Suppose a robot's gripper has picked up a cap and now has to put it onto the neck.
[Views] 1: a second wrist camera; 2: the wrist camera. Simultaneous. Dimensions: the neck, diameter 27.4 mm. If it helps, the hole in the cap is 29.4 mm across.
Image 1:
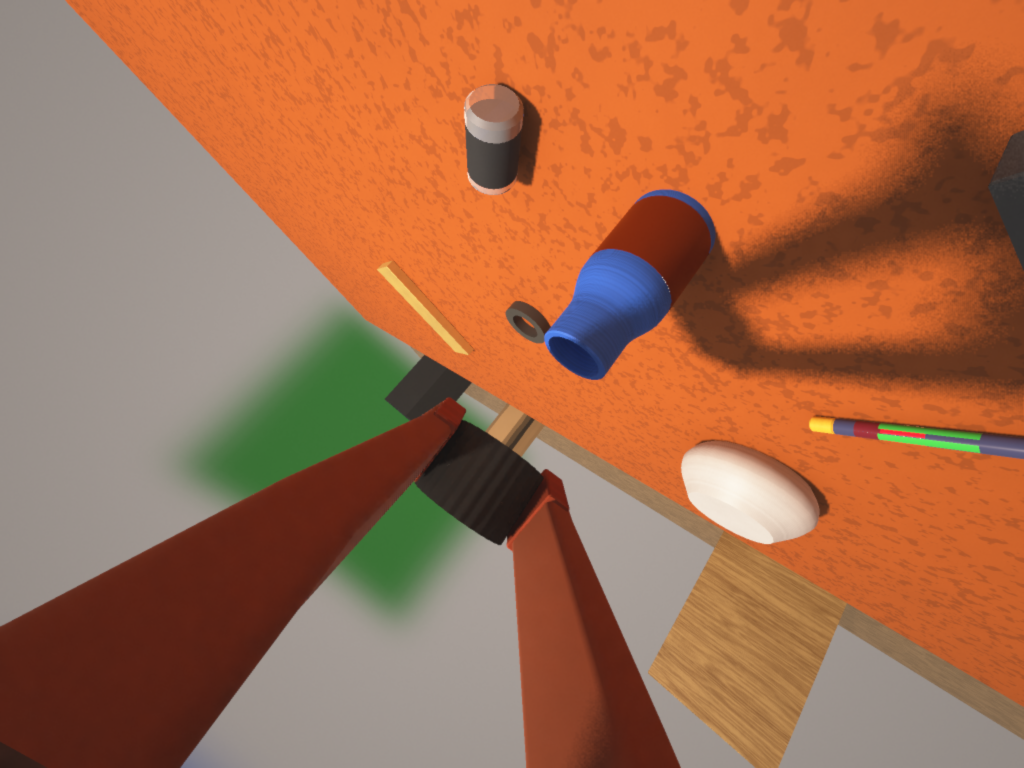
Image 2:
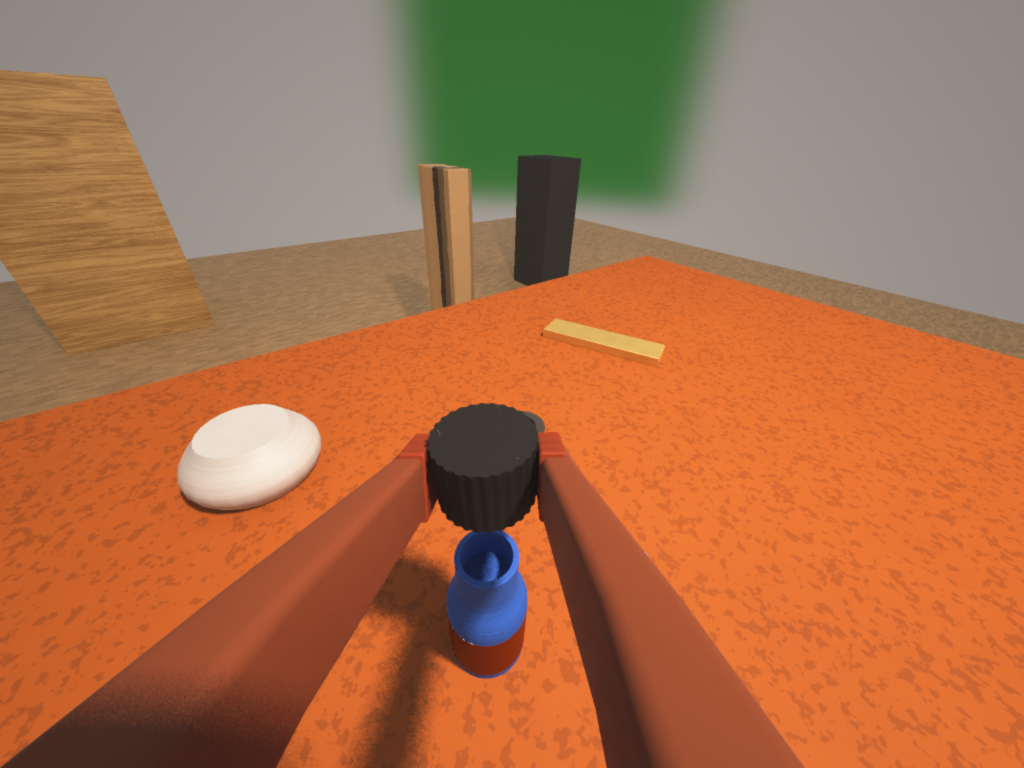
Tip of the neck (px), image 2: [486, 555]
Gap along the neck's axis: 44.3 mm
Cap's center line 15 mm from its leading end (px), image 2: [485, 458]
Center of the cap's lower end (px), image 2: [487, 489]
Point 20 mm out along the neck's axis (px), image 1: [542, 397]
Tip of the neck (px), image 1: [572, 357]
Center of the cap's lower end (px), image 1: [501, 449]
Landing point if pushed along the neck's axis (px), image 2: [488, 561]
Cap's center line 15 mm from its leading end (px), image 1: [475, 486]
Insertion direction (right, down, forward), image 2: [-0.03, 0.83, 0.56]
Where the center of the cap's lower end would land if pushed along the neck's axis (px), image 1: [574, 354]
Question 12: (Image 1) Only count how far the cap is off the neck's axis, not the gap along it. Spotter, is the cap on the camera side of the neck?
Yes
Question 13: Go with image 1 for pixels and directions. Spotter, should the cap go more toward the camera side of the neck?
No
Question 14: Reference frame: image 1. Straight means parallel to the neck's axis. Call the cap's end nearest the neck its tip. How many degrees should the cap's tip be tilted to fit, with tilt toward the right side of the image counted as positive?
3°
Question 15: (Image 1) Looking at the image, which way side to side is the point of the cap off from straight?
Left
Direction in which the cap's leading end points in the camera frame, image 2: [0.02, 0.83, 0.56]
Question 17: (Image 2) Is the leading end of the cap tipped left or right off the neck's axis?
Right
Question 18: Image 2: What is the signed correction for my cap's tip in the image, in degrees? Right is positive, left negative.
-3°
